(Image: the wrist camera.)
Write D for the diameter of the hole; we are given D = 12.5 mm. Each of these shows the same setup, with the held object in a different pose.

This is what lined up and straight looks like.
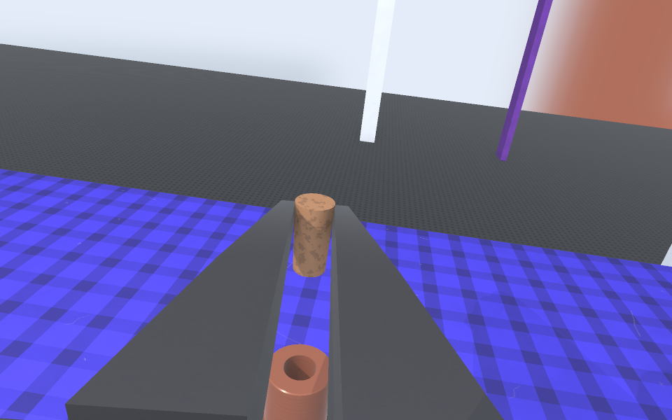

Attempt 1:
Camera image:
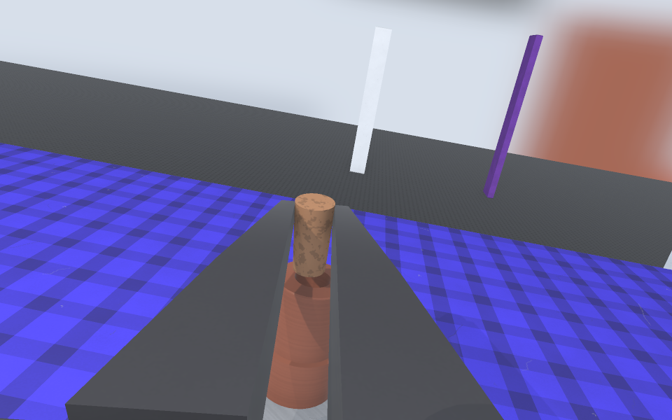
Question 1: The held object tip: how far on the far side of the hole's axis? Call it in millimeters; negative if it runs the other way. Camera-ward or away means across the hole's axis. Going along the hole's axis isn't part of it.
-1.1
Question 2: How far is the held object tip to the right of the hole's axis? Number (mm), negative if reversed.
-1.8
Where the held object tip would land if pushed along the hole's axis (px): [307, 278]
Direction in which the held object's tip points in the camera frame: [-0.10, 0.89, 0.43]

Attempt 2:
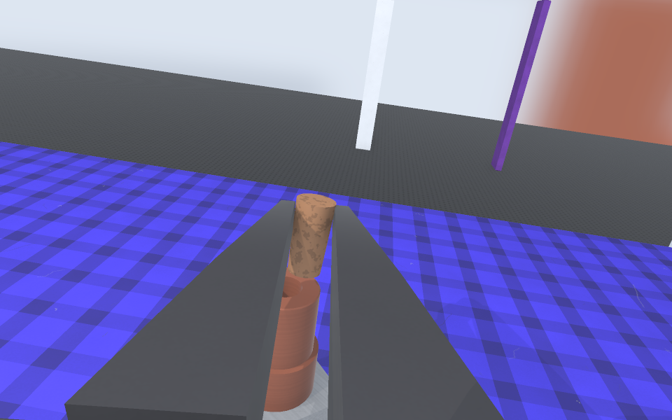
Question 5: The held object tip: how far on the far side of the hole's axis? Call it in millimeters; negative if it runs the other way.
-4.0
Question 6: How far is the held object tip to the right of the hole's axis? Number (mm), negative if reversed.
+6.0
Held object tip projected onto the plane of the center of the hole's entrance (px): [301, 294]
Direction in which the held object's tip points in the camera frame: [-0.18, 0.93, 0.32]

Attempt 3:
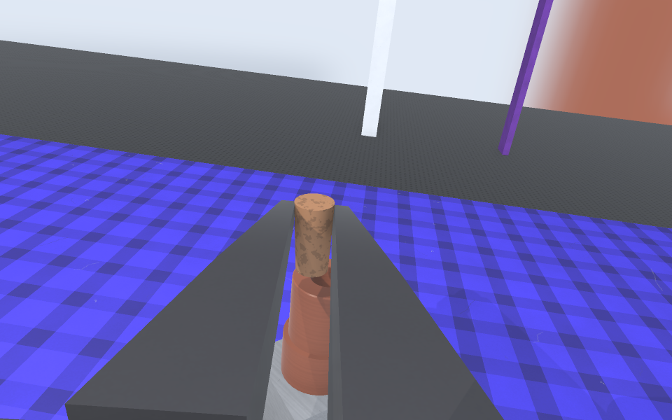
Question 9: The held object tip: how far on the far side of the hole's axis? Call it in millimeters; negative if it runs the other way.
-8.5
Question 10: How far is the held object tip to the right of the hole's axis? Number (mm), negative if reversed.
-5.7
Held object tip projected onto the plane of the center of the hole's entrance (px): [309, 289]
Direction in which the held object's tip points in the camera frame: [-0.06, 0.90, 0.44]
